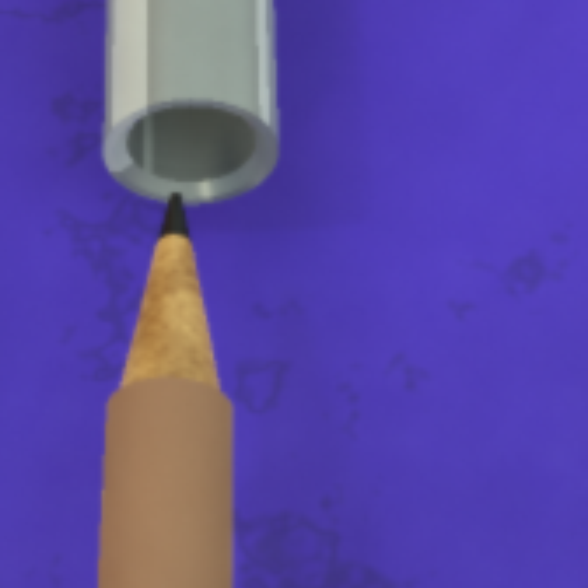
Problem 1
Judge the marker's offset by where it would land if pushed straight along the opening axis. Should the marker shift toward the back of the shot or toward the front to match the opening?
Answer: Toward the back

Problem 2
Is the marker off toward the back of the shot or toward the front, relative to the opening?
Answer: Toward the front

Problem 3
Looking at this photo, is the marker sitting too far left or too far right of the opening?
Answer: It's sitting too far left.

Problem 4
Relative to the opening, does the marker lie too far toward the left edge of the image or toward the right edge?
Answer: It lies too far toward the left edge.

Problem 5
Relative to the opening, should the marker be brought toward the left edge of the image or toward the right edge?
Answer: It should be brought toward the right edge.

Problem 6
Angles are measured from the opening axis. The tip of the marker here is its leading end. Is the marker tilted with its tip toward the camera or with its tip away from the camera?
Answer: It's tilted 5° with its tip away from the camera.

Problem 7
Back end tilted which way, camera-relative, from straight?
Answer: Toward the camera.

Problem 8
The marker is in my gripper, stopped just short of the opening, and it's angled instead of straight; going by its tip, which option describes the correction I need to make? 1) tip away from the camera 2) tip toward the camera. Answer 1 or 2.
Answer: 2
